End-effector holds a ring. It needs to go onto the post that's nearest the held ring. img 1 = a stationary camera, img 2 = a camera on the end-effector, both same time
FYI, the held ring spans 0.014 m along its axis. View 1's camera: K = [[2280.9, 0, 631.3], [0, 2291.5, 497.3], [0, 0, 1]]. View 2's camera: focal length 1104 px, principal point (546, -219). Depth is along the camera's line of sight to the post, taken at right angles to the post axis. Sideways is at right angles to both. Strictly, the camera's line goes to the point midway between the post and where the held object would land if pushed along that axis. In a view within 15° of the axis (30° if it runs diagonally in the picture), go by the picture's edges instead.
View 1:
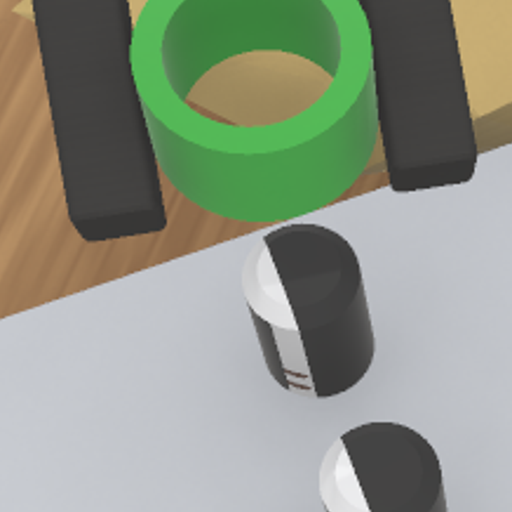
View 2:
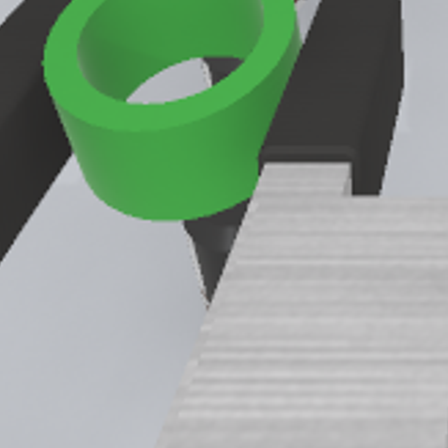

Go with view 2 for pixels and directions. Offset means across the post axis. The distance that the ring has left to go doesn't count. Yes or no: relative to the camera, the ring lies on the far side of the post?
No
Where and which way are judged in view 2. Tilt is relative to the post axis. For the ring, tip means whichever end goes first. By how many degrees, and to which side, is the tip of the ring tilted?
2° to the right
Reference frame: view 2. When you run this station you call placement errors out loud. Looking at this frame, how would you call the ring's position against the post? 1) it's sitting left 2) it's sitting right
1
